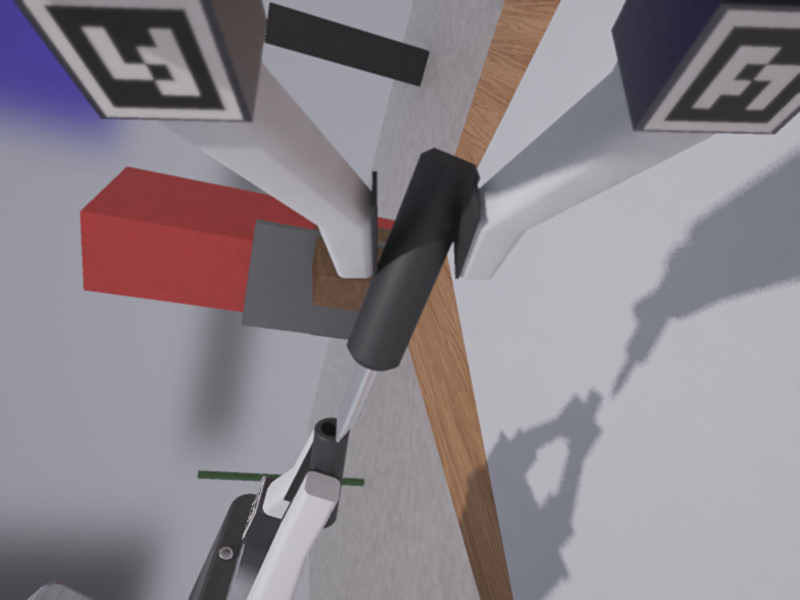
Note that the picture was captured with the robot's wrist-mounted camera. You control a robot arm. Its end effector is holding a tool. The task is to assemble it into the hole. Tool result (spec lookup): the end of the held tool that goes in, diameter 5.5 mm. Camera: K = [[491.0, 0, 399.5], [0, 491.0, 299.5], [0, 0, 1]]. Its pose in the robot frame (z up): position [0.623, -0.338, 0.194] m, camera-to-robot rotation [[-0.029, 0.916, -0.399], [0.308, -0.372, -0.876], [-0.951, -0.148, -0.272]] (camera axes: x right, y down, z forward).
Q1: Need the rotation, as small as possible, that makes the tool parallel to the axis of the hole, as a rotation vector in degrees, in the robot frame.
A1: [10, 9, -4]
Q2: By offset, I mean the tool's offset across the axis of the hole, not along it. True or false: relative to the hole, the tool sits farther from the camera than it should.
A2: False
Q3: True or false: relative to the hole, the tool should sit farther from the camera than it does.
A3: True
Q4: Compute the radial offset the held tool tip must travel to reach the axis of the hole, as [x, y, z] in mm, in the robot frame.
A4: [-7.2, -6.1, 0.3]
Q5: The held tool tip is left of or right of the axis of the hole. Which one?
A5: right
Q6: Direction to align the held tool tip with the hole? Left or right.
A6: left
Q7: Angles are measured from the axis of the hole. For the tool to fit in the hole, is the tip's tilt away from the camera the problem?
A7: No
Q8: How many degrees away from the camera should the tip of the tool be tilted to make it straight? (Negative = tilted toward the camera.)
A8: 6°
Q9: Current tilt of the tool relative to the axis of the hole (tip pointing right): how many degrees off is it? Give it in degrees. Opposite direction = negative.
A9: -12
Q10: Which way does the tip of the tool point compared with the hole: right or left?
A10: Left
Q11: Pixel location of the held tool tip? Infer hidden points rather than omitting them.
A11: (337, 440)
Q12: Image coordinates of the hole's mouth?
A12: (332, 428)
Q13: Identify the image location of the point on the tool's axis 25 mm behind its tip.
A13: (373, 353)
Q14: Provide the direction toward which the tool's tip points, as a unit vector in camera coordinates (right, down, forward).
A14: [-0.37, 0.88, 0.31]
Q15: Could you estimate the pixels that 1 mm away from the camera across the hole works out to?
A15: 2.6
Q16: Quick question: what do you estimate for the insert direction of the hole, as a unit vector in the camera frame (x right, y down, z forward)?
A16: [-0.16, 0.89, 0.44]
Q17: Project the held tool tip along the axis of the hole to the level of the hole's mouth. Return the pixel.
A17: (335, 454)
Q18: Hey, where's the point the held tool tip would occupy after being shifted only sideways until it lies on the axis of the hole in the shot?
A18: (333, 415)
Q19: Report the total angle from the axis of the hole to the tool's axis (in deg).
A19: 14
